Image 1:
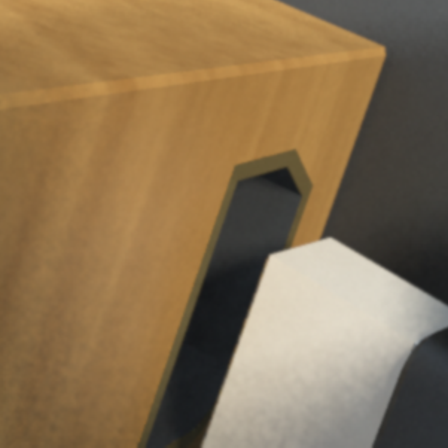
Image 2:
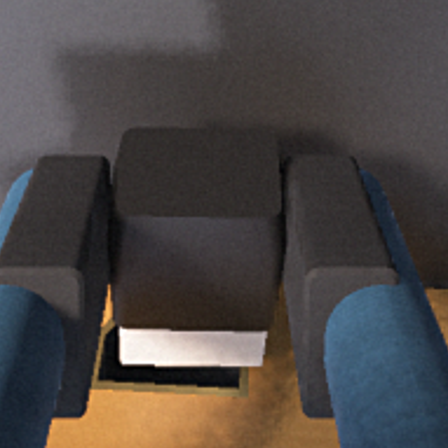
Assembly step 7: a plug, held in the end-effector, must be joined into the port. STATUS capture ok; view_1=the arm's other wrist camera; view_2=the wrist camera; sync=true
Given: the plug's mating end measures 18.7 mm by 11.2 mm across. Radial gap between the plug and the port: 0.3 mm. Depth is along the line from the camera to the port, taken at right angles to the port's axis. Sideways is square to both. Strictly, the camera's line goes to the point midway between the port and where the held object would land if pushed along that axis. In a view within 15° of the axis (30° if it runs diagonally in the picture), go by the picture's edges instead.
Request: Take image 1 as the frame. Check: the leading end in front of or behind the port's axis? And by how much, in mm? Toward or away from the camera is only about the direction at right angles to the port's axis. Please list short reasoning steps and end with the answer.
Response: Image 1: leading end at [272, 366], port at [231, 303]
Image 2: leading end at [192, 326], port at [171, 347]
Let g be the gap along the axis, d the offset away from image 1's camera, and s the offset downward in image 1
s ≈ 2.4 mm
In image 1 it looks 4.2 mm out along the axis: 0.94 g + 0.34 d = 4.2
In image 2 it looks 2.5 mm out along the axis: 0.59 g + 0.71 d - 0.39 s = 2.5
Solving: g = 3.9 mm, d = 1.6 mm
Answer: 1.6 mm behind
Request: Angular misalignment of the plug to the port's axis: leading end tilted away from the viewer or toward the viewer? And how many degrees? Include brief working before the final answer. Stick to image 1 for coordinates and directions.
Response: If it were straight, the plug would be seen about 73° from end-on
It's seen about 66° from end-on
Its tail end leans 73 - 66 = 7° toward the viewer, so its leading end points away from the viewer
Answer: 7° away
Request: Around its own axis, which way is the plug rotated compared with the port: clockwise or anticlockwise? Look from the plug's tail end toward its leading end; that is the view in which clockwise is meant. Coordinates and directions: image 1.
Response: anticlockwise
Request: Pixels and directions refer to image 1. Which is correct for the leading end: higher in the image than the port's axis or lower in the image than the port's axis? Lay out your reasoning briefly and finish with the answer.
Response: Leading end at [272, 366], port at [231, 303]
Gap along the axis ≈ 3.9 mm
Pushed straight in, it lands at [221, 340]
Its miss has a component of 37.3 px toward the bottom of the picture
Scale that way ≈ 15.73 px/mm
Offset = 37.3 / 15.73 = 2.4 mm
Answer: lower
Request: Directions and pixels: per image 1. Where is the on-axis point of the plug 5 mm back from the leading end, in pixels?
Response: [332, 405]
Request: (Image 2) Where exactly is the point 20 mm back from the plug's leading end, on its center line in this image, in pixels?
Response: [195, 244]
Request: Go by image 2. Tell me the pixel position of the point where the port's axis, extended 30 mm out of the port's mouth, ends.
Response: [170, 192]
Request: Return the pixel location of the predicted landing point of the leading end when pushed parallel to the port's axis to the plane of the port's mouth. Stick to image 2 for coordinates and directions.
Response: [192, 344]
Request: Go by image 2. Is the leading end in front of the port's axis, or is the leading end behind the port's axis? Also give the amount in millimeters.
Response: 0.3 mm behind
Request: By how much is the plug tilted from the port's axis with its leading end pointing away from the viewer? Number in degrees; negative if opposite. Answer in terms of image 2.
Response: +9
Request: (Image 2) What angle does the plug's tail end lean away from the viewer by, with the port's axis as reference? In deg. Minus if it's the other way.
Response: -9
